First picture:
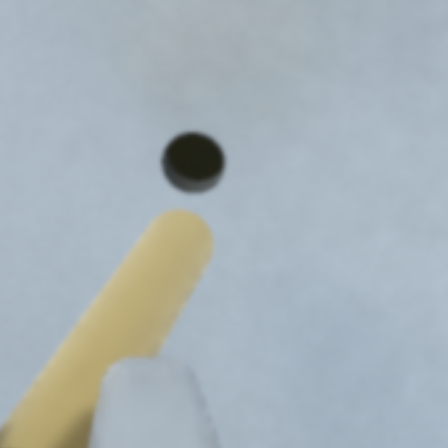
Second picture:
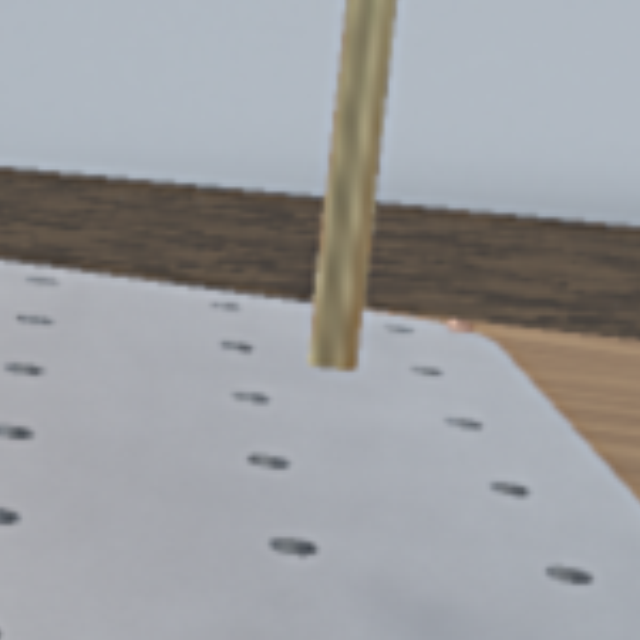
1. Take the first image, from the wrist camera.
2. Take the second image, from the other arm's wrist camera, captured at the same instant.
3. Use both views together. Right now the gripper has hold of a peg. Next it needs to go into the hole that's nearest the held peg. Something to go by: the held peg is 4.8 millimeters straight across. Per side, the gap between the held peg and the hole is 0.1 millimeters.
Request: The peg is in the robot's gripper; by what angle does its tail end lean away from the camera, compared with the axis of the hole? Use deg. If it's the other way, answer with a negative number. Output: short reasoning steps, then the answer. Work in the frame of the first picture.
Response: Tip at (179, 243)
30 mm back along its center line: (93, 377)
If it were straight, that would be at (120, 424)
The difference has a component of 34.3 px towards the camera
At about 17.65 px/mm, that's 34.3 / 17.65 = 1.9 mm
Its tail end leans asin(1.9 / 30) = 4° that way, so its tip points away from the camera
Answer: -4

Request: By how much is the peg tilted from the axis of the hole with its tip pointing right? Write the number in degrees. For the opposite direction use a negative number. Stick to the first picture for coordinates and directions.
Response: 4

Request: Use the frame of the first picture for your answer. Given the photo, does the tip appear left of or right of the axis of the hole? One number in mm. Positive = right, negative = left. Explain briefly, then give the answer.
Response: Tip at (179, 243), hole at (193, 163)
Gap along the axis ≈ 18.6 mm
Pushed straight in, it lands at (204, 167)
Its miss has a component of 11.6 px right
Scale that way ≈ 12.89 px/mm
Offset = 11.6 / 12.89 = 0.9 mm
Answer: 0.9
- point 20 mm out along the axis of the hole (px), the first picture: (164, 244)
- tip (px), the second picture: (332, 366)
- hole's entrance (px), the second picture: (293, 546)
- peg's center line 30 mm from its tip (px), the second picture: (366, 48)
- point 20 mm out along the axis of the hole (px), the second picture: (325, 349)
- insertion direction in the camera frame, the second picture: [-0.18, 0.96, 0.21]
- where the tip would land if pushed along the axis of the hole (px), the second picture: (302, 548)
